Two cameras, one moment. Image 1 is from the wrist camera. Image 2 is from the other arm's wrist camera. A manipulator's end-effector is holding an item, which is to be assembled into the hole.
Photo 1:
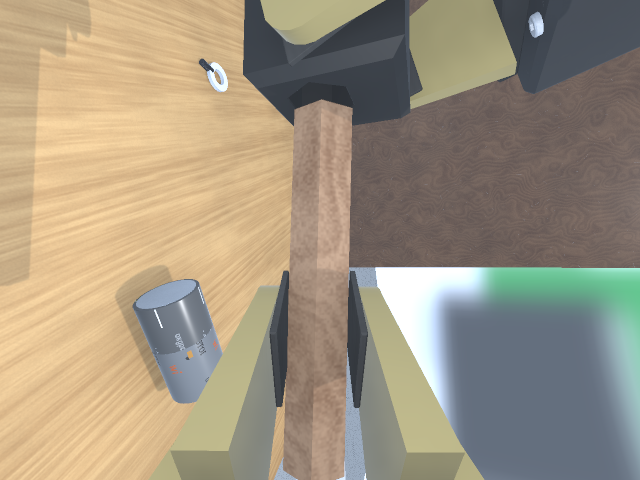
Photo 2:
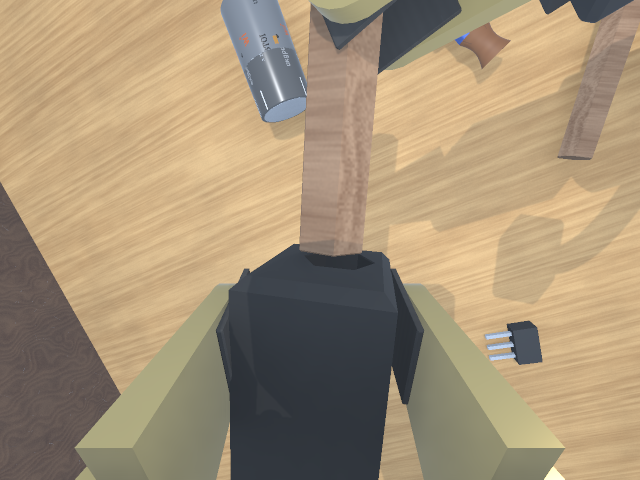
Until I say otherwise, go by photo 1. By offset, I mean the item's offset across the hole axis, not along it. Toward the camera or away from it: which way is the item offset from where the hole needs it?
Away
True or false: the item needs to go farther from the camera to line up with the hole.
False
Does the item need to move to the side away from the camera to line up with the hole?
No
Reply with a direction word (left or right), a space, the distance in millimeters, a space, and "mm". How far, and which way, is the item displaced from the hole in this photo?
right 0.8 mm
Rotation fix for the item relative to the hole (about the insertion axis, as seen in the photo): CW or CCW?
CCW
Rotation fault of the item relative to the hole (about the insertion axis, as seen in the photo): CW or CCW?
CW
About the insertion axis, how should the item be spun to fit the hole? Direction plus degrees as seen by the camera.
CCW 14°
